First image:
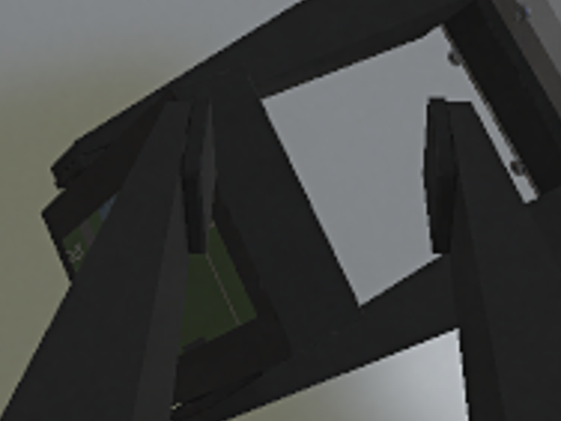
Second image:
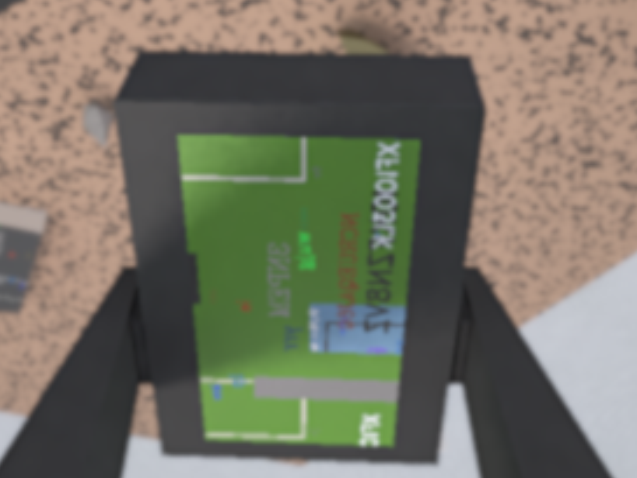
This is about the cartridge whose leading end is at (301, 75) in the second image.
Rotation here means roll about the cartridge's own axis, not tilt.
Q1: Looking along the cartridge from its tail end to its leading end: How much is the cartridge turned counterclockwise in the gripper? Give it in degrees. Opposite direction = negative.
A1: 2.5
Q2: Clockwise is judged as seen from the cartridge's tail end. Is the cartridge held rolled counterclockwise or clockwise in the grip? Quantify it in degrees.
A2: counterclockwise, 2.5°
